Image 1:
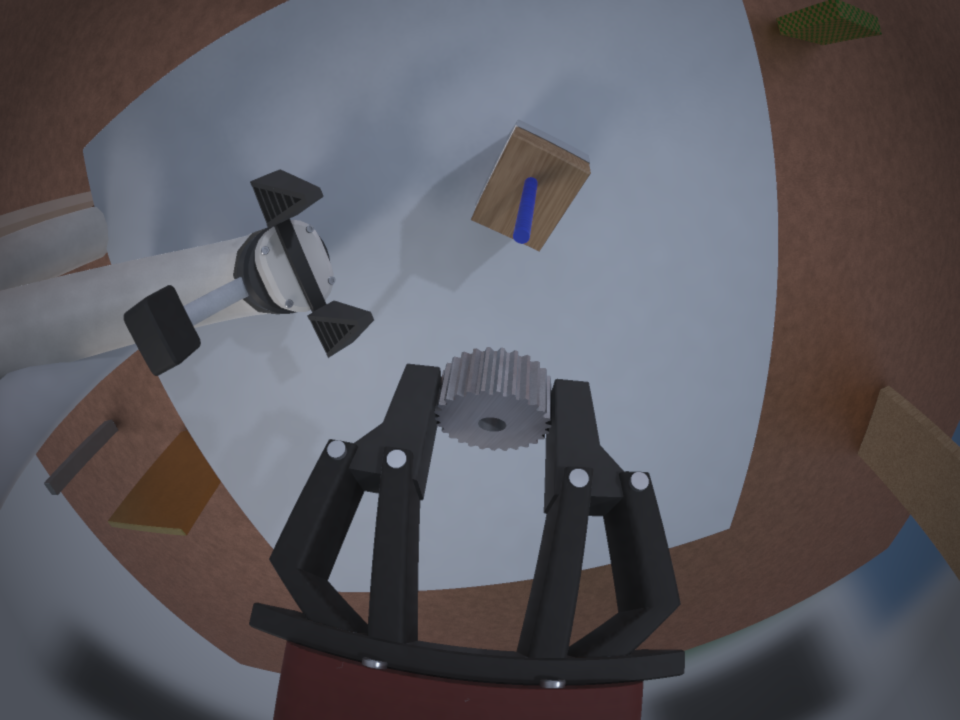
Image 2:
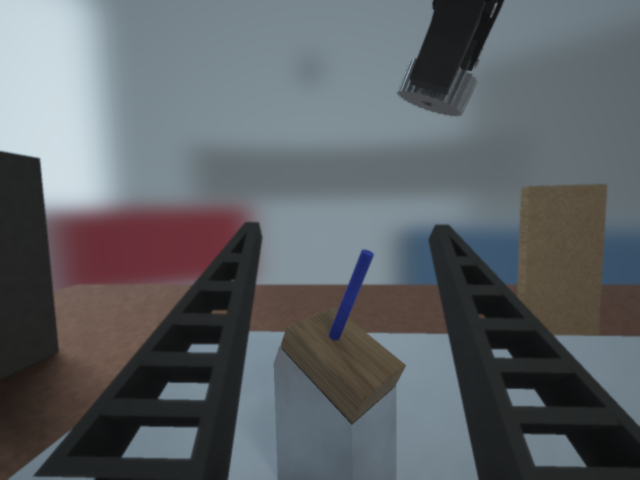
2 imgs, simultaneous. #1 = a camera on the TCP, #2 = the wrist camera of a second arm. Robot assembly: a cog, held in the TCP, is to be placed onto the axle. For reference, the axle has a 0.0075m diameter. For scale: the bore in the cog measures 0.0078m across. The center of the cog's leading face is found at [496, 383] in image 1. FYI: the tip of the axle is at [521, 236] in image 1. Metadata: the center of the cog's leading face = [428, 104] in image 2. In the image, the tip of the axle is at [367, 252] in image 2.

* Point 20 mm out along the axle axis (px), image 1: [516, 261]
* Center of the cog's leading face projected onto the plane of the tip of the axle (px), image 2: [369, 252]
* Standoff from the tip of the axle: 81.2 mm
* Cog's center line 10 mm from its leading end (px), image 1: [493, 412]
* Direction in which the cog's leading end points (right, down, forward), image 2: [-0.34, 0.89, 0.30]

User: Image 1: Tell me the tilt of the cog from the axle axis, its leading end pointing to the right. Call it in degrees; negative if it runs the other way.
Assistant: -3.9

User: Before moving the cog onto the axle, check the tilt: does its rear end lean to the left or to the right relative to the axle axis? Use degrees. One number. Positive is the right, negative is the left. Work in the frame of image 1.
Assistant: 3.9
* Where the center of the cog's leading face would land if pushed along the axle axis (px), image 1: [523, 238]
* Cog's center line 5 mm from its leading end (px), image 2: [433, 93]

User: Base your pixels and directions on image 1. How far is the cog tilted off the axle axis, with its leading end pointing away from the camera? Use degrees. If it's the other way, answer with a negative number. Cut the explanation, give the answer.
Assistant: -0.9

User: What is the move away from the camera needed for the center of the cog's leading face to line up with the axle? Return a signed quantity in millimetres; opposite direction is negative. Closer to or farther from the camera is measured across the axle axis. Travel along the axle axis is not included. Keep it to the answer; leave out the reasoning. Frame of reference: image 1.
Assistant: -0.6

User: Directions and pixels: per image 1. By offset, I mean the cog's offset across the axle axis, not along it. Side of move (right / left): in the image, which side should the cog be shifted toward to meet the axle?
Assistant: Left

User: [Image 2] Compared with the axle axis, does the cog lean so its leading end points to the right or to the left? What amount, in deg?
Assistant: Left, 1.6°

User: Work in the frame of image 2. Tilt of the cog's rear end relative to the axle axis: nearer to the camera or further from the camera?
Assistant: Further

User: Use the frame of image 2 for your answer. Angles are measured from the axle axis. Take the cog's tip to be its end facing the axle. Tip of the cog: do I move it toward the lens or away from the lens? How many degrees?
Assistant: Away from the lens, 3.7°
